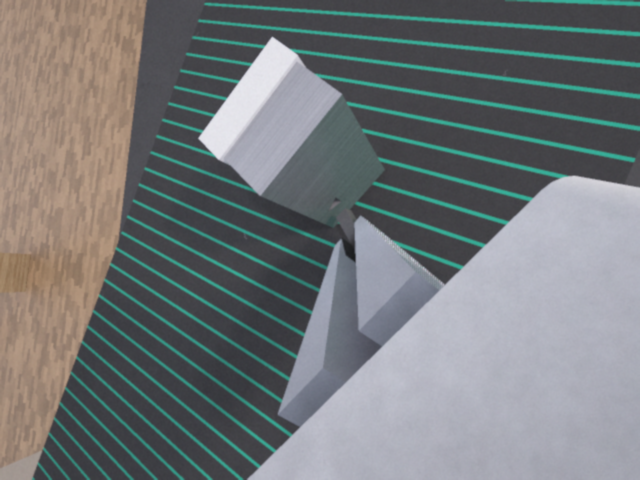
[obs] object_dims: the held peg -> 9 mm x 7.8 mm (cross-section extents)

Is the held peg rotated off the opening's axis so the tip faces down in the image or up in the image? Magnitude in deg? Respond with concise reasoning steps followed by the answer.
Tip at [344, 212]
10 mm back along its center line: [353, 228]
If it were straight, that would be at [357, 224]
The difference has a component of 5.5 px down in the image
At about 1.98 px/mm, that's 5.5 / 1.98 = 2.8 mm
Its rear end leans asin(2.8 / 10) = 16° that way, so its tip points up in the image
Answer: Up, 16 degrees
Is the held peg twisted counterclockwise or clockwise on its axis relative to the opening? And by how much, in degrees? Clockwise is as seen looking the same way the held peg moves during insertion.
Counterclockwise, 5 degrees
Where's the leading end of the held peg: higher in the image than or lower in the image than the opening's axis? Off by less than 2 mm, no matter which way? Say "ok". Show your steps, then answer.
Tip at [344, 212], opening at [335, 203]
Gap along the axis ≈ 6.1 mm
Pushed straight in, it lands at [336, 204]
Its miss has a component of 0.5 px down in the image
Scale that way ≈ 1.93 px/mm
Offset = 0.5 / 1.93 = 0.3 mm
Answer: ok
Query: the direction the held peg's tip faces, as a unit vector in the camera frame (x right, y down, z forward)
[-0.46, -0.85, 0.27]
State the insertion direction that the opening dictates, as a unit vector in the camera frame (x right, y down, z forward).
[-0.66, -0.66, 0.35]
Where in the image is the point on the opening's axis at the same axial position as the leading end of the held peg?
[343, 210]
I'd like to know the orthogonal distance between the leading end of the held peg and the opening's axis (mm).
2.0 mm
